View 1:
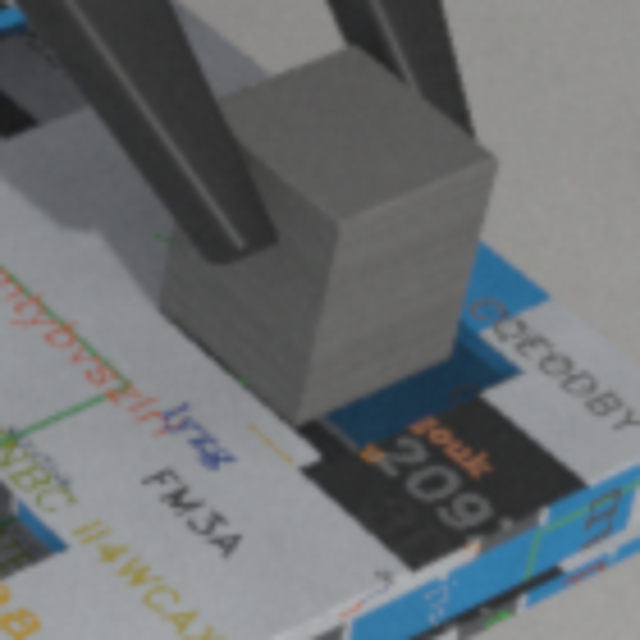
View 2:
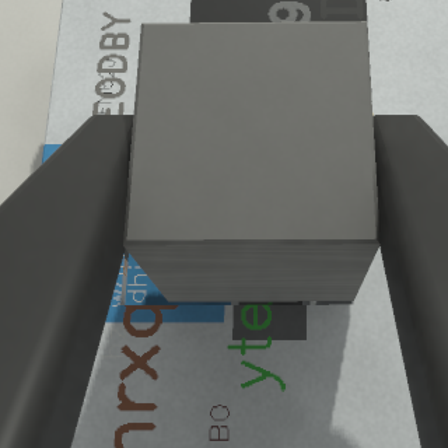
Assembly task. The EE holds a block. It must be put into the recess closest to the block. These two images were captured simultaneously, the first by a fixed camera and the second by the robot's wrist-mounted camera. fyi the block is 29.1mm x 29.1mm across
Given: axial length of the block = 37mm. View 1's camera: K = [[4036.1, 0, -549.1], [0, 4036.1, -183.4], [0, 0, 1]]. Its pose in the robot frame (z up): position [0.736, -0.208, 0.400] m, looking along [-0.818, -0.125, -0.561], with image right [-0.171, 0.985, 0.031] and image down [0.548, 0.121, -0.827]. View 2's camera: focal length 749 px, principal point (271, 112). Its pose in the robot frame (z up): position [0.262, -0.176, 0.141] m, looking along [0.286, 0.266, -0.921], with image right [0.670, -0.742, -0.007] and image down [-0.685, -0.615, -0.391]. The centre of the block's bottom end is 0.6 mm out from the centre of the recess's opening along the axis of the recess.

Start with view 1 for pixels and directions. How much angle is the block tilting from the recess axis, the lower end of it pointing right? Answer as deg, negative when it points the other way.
-1

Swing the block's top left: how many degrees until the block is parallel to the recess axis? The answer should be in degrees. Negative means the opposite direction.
1

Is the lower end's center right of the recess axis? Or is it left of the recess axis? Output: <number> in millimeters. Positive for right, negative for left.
-5.2

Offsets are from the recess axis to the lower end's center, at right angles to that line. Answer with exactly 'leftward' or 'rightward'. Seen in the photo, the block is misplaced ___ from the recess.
leftward
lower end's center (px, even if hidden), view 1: (302, 332)
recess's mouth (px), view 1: (339, 341)
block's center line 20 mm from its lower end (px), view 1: (326, 225)
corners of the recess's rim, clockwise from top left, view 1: (154, 309), (346, 226), (526, 372), (330, 464)
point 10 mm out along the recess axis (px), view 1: (350, 287)
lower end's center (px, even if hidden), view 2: (261, 212)
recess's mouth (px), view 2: (238, 192)
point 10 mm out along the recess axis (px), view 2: (235, 174)
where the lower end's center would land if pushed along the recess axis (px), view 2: (261, 213)
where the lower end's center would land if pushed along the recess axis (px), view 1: (301, 335)

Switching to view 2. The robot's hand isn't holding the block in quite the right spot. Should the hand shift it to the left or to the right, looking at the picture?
It should shift it to the left.
